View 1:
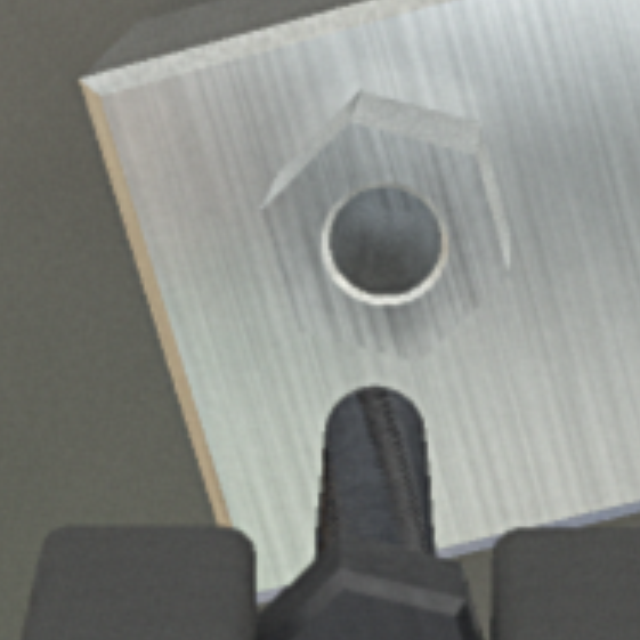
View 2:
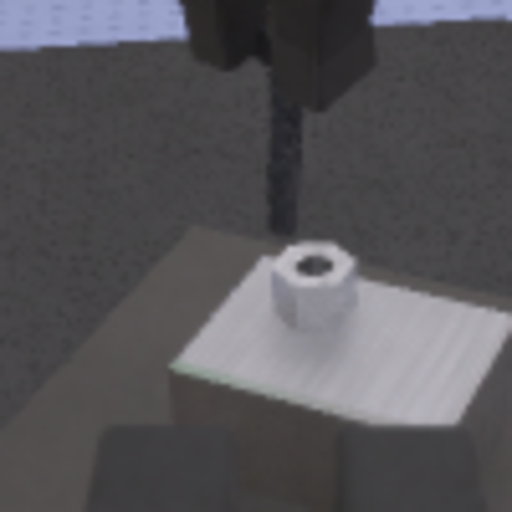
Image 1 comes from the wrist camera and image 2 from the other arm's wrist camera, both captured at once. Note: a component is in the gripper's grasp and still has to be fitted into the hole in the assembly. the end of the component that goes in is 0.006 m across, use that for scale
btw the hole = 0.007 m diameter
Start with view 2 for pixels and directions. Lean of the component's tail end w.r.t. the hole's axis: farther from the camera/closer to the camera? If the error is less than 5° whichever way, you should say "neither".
neither
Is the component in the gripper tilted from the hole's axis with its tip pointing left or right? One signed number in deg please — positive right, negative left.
-4.0
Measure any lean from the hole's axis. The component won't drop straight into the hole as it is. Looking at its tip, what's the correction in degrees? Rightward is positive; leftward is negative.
+4.0°
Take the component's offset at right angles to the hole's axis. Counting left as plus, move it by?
-5.3 mm
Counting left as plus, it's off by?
5.3 mm
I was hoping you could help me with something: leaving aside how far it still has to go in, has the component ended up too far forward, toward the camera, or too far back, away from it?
forward
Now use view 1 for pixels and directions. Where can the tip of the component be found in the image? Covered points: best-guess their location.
(375, 433)
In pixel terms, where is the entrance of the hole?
(384, 243)
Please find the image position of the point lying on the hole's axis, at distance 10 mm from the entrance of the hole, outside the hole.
(375, 286)
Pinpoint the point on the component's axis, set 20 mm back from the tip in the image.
(375, 548)
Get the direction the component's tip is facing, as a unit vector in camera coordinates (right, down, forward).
[0.01, -0.21, 0.98]
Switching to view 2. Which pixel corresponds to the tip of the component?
(282, 227)
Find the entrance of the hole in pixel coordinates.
(313, 264)
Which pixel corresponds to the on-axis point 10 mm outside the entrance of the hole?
(311, 217)
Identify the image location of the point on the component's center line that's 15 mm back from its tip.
(284, 153)
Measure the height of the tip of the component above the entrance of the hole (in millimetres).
12.2
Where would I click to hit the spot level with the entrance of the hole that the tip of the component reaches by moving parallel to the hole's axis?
(284, 284)
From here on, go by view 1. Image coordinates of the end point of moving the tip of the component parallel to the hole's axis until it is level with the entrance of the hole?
(386, 370)
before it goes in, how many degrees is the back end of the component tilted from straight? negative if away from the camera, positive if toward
+2.9°
